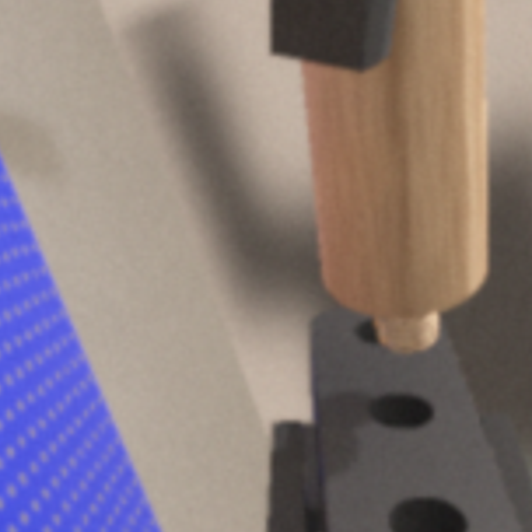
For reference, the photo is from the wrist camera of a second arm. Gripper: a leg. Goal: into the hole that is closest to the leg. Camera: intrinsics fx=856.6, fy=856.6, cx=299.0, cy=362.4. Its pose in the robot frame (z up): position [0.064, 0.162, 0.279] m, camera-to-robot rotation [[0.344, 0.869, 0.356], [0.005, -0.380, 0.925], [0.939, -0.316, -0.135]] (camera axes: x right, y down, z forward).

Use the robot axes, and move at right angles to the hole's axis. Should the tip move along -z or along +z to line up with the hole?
-z
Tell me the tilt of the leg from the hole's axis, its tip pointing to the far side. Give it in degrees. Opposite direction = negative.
13
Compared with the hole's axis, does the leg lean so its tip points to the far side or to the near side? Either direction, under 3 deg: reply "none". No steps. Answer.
far side
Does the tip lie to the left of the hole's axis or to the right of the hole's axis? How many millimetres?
right, 0.4 mm
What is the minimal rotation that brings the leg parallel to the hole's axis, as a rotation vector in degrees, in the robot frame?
[-5, 6, -12]
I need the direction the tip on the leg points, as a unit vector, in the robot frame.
[0.91, 0.35, -0.20]
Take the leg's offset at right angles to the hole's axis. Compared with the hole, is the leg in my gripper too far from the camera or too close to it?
It's too far from the camera.
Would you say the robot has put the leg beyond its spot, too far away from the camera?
Yes
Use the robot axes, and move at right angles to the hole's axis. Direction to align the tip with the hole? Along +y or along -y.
-y
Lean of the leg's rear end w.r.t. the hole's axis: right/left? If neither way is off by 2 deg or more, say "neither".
left
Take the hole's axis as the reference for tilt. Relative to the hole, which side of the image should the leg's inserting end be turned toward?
Left
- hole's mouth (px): (401, 410)
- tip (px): (407, 333)
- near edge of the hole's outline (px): (400, 429)
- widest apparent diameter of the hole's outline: 67 px
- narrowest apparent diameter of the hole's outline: 36 px
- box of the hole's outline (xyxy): [367, 392, 434, 429]
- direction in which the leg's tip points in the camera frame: [0.13, 0.73, 0.68]
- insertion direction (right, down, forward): [0.02, 0.86, 0.50]
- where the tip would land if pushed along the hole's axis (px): (404, 389)
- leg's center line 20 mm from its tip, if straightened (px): (413, 217)
